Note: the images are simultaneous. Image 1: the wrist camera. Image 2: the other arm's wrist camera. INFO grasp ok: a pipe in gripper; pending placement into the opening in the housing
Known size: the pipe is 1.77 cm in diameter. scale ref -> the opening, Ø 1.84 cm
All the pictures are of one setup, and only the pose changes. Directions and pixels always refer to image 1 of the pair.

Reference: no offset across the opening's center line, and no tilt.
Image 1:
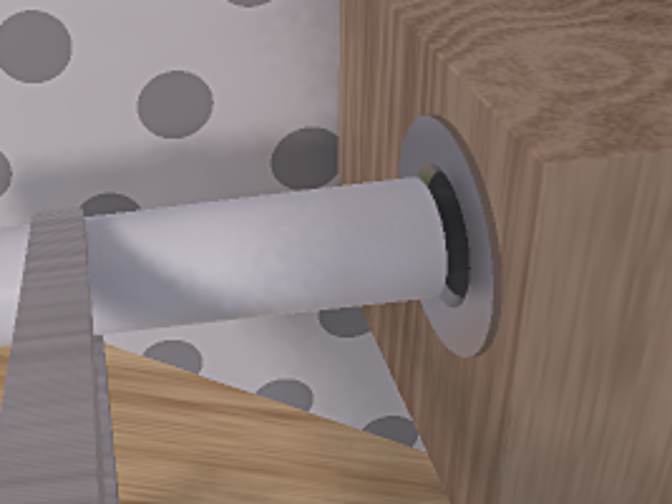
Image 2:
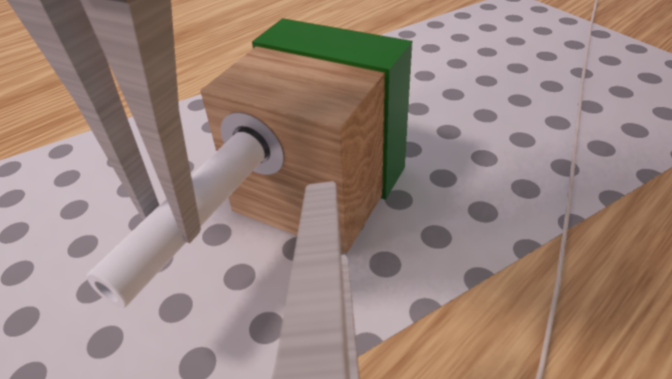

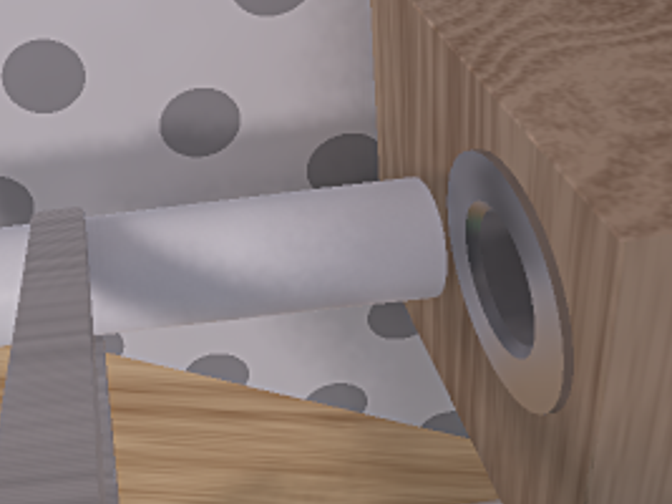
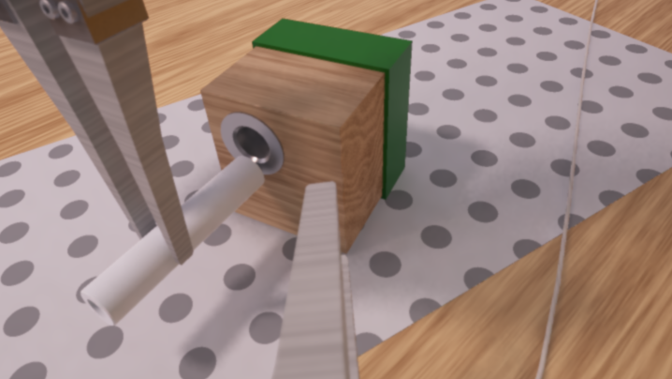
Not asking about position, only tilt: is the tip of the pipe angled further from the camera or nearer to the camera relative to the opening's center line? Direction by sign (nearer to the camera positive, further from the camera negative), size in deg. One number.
-4
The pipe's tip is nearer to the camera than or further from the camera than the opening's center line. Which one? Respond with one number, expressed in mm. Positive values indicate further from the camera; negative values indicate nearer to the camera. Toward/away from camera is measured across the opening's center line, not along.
+8.9
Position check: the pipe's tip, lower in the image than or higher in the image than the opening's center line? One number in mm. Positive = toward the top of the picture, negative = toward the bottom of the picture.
+7.5
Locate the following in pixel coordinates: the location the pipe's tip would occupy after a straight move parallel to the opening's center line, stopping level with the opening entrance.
(462, 229)

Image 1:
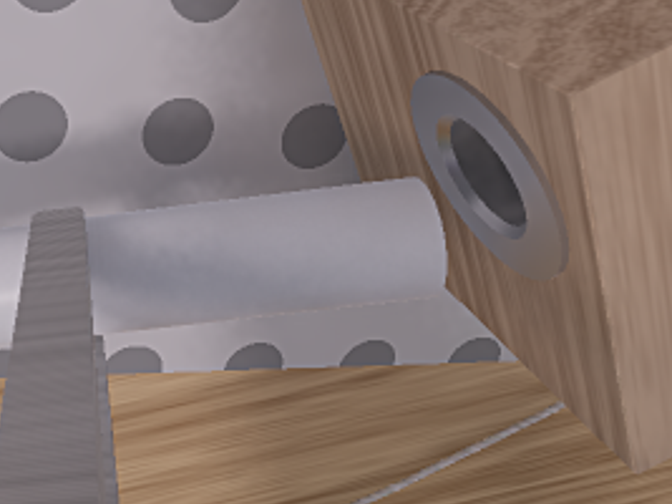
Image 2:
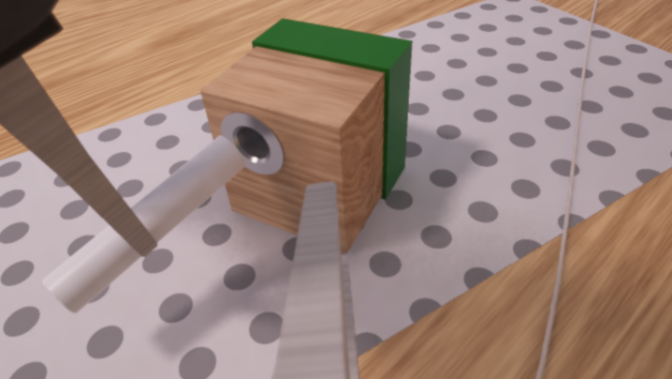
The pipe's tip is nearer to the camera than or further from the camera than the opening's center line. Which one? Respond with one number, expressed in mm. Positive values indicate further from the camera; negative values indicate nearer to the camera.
-4.5
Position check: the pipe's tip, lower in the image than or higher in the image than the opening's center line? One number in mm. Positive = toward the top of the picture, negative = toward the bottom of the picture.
-4.1
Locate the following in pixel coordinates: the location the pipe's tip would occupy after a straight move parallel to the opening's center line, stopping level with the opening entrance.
(504, 195)

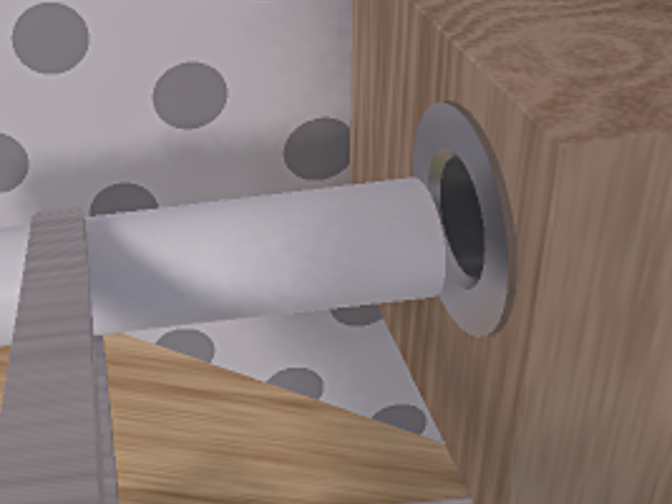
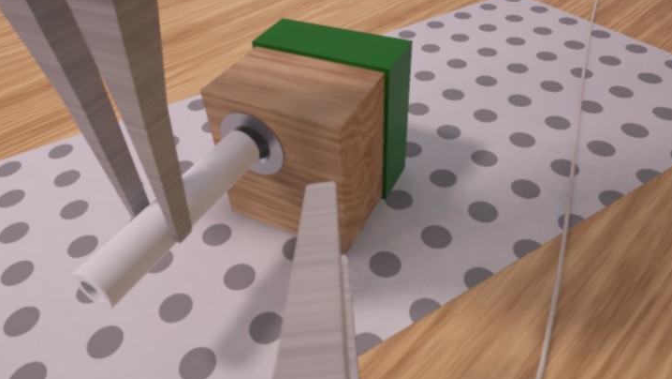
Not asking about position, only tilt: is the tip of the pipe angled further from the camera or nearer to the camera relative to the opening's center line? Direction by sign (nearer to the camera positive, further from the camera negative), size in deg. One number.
-1
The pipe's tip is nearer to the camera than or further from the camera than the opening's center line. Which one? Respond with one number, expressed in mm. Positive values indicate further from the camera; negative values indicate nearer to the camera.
-2.4
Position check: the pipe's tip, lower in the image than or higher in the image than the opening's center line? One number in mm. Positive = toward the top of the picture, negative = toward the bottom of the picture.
-2.1
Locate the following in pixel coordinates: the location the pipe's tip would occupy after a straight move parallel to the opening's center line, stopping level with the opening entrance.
(462, 231)

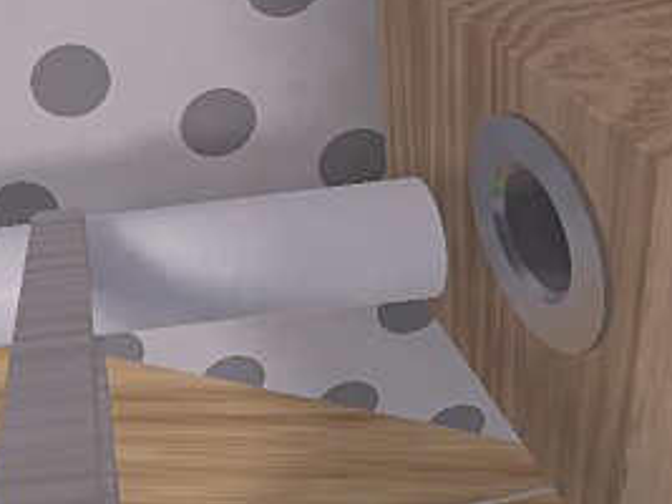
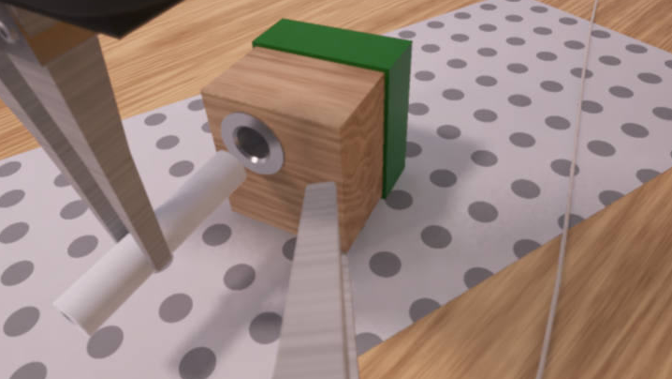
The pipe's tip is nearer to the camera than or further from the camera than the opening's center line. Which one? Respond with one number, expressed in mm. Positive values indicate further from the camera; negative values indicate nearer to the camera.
+0.7
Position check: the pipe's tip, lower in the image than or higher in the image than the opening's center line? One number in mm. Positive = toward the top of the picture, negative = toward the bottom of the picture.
+2.8
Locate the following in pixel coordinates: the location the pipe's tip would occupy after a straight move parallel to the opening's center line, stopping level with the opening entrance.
(519, 213)
